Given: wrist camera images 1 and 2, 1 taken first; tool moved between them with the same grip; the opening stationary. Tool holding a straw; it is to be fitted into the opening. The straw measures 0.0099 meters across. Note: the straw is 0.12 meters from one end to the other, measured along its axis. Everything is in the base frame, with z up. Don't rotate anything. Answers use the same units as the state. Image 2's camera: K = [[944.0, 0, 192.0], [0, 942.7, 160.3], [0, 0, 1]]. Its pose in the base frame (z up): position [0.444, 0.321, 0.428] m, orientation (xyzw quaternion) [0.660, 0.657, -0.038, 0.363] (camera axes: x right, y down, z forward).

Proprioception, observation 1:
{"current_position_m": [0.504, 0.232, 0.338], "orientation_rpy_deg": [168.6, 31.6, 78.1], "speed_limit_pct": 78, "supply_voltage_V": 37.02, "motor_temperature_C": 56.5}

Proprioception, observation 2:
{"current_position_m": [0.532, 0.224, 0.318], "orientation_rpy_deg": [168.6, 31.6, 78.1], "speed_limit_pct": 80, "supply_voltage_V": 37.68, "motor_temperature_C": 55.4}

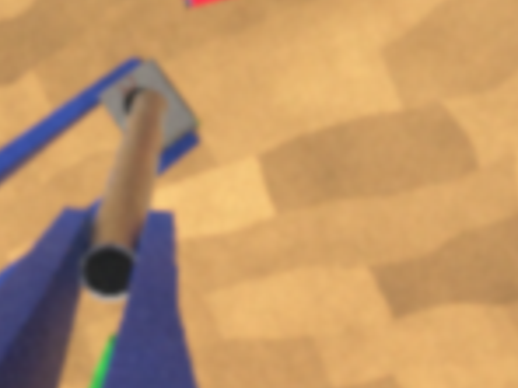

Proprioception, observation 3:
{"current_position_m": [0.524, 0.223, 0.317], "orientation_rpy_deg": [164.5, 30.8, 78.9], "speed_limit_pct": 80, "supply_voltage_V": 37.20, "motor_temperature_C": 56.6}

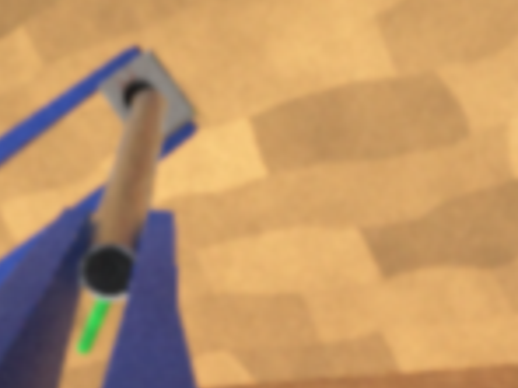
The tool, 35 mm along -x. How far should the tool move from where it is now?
[-0.035, 0.000, 0.000]
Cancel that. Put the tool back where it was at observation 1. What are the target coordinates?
[0.504, 0.232, 0.338]
